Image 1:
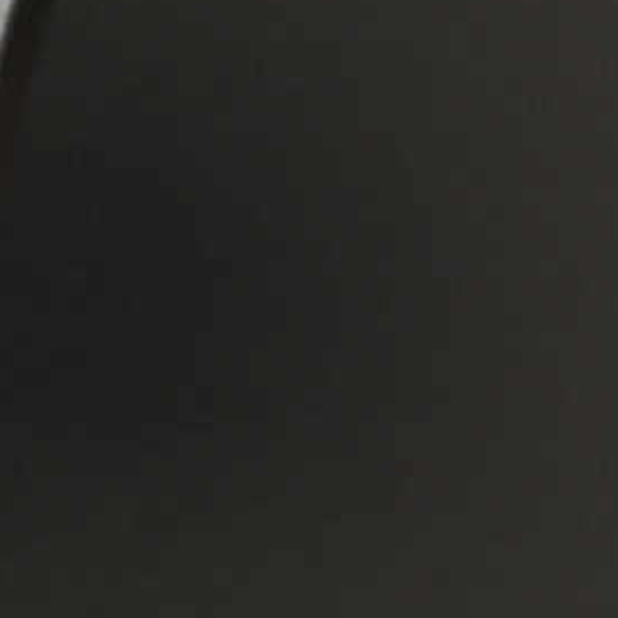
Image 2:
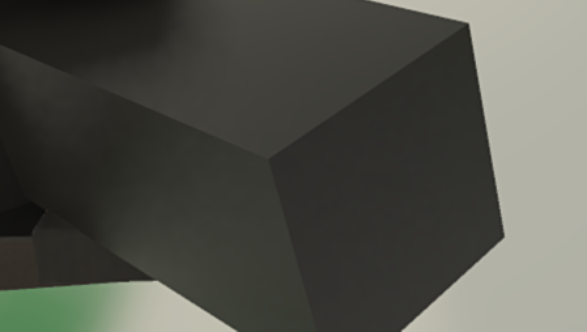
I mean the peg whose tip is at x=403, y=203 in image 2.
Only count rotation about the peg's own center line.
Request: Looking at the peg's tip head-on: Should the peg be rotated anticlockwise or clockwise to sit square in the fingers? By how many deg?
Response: 14° clockwise

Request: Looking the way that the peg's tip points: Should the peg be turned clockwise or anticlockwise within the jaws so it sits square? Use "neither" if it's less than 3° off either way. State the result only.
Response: Anticlockwise
